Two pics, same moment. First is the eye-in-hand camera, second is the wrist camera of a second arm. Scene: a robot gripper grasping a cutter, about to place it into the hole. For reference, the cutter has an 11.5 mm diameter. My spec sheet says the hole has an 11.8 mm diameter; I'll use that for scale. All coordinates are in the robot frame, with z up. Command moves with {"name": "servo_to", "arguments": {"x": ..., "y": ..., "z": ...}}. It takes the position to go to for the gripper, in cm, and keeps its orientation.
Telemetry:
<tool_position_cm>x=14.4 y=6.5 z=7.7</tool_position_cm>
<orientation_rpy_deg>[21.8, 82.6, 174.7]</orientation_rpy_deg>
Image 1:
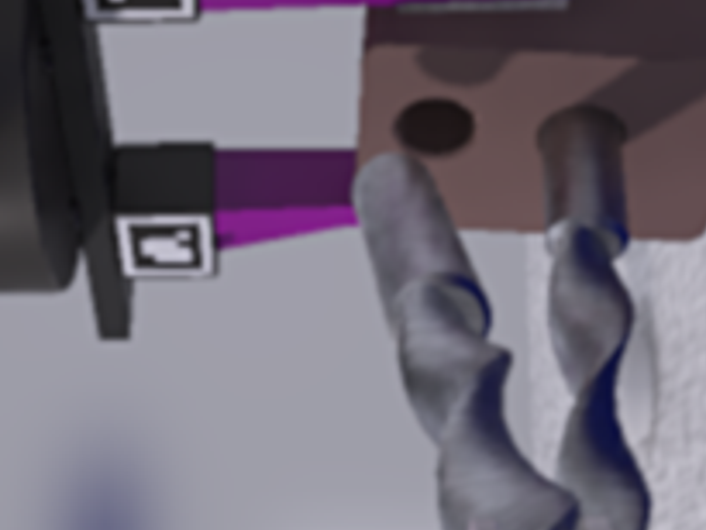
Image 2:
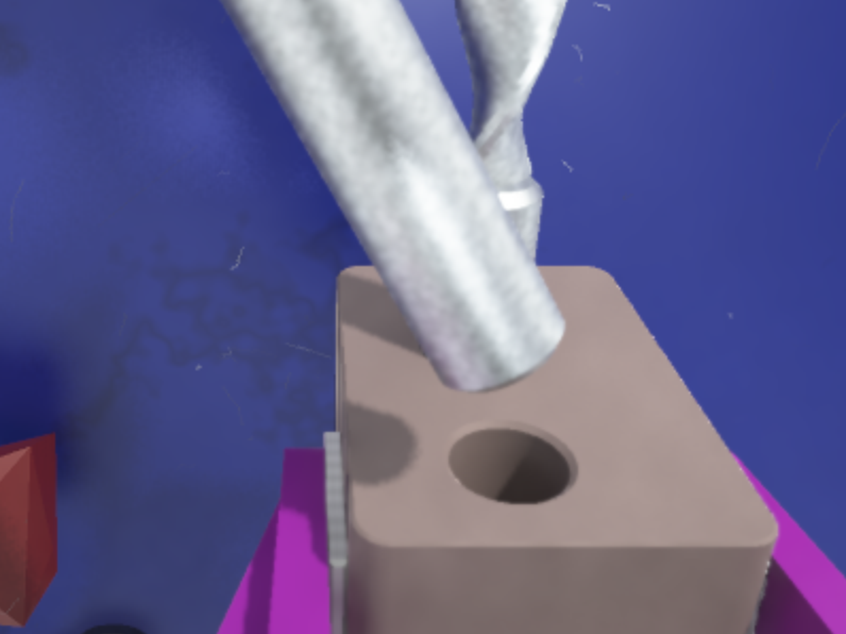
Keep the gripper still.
{"name": "servo_to", "arguments": {"x": 14.4, "y": 6.5, "z": 7.7}}
